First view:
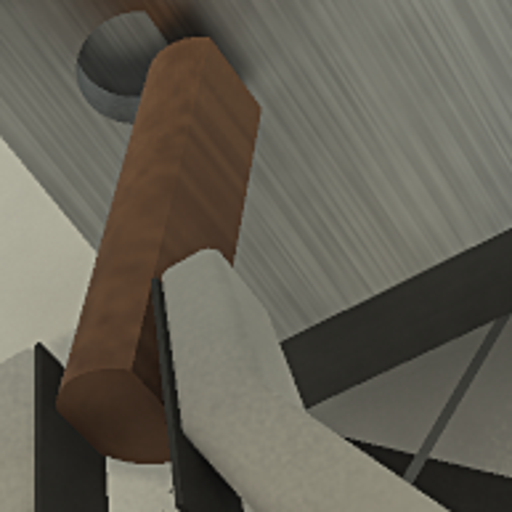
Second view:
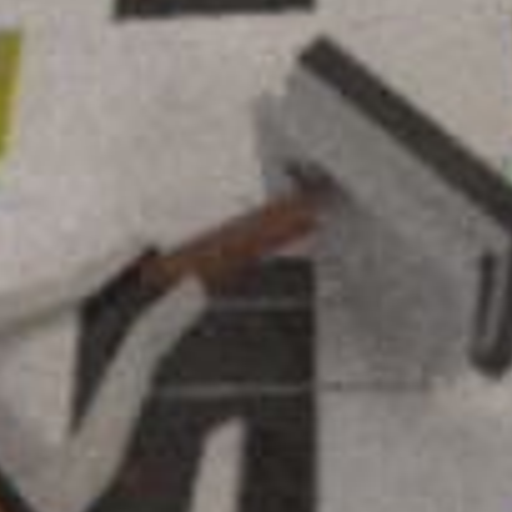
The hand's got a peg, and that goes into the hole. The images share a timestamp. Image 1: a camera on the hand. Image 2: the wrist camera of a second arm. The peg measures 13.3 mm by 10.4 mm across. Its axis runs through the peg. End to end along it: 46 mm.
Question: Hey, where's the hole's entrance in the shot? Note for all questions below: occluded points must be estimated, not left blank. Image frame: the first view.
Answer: [139, 69]
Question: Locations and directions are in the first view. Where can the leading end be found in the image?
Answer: [206, 85]
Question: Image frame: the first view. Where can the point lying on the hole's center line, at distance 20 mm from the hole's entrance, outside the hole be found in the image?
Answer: [151, 165]
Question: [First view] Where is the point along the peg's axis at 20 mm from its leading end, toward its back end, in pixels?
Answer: [178, 210]
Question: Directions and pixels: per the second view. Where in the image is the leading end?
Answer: [309, 210]
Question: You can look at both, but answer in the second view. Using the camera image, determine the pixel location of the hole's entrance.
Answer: [301, 181]
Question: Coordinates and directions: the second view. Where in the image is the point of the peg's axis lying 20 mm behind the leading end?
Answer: [240, 243]
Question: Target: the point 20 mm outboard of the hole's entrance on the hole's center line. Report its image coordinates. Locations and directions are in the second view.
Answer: [244, 229]
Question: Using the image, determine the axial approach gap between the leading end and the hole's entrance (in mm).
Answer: 2.9
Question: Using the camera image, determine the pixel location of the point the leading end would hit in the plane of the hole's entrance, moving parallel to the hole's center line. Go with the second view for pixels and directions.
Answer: [317, 203]
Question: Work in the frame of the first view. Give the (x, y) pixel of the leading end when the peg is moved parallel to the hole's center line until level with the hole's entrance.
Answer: [204, 73]
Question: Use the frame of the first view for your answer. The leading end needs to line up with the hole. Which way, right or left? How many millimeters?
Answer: 7.0 mm left
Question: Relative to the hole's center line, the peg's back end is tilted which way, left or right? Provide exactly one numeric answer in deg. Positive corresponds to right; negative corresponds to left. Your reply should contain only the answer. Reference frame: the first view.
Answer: -15
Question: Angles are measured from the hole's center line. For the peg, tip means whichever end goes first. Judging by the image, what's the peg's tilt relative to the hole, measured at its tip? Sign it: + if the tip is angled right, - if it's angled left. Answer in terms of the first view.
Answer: 15°
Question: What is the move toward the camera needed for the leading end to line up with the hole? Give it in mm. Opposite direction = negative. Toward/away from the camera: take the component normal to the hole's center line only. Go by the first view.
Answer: 1.9
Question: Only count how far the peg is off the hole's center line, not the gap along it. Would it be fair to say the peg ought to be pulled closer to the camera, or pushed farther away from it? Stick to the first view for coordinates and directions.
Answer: pulled
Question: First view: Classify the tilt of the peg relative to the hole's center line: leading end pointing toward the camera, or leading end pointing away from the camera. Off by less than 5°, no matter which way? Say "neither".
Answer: Toward
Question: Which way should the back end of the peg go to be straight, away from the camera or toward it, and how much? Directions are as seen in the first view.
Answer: Toward the camera, 8 degrees.
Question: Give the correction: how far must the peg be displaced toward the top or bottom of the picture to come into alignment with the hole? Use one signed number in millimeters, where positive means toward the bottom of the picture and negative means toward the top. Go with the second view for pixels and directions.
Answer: -7.1 mm
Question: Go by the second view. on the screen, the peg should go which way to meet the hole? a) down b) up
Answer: b
